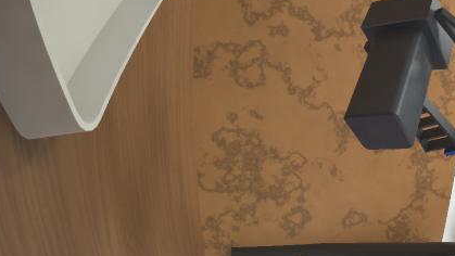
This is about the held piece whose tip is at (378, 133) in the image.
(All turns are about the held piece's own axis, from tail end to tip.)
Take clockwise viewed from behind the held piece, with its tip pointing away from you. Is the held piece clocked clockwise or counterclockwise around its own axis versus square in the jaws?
counterclockwise
